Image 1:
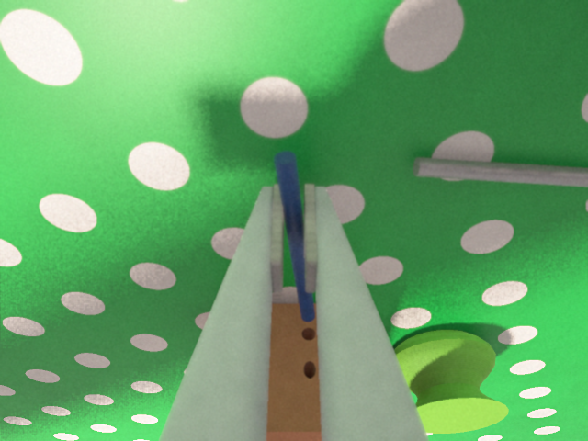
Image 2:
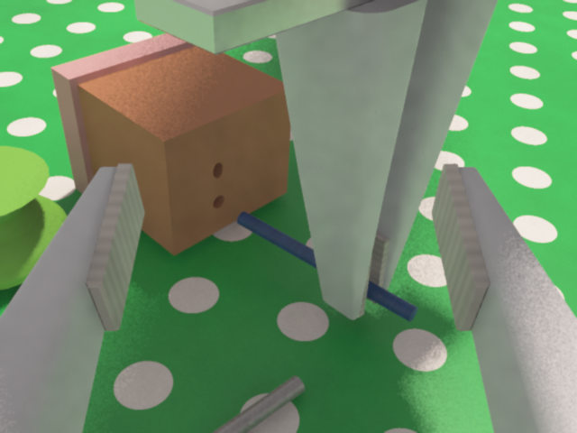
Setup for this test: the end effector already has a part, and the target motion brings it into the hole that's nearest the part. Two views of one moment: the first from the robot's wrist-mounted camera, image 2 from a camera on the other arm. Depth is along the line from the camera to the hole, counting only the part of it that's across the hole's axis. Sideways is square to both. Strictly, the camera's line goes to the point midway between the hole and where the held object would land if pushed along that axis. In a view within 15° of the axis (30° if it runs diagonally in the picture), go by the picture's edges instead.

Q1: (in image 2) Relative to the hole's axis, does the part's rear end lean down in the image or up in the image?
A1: Up
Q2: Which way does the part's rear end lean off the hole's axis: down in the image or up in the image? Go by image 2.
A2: Up
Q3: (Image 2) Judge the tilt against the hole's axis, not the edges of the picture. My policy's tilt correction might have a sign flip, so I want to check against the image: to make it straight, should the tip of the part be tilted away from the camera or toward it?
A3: The tip should be tilted away from the camera.
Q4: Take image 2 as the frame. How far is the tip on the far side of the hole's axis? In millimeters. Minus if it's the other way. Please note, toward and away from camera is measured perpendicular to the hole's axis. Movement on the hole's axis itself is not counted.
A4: 1
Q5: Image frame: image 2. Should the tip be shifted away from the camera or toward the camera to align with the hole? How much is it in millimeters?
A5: Toward, 1 mm
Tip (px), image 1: x=308, y=315
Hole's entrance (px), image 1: x=308, y=333
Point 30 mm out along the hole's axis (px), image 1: x=311, y=278
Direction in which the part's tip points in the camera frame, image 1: [0.10, 0.70, 0.71]
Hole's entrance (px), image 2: x=218, y=201
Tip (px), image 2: x=241, y=217
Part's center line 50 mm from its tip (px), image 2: x=381, y=296
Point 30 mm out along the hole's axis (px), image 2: x=286, y=248
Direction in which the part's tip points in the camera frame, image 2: [-0.78, -0.42, 0.46]
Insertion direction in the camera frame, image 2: [-0.71, -0.47, 0.52]
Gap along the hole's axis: 10 mm
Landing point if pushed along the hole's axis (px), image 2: x=219, y=202
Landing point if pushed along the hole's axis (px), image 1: x=307, y=332
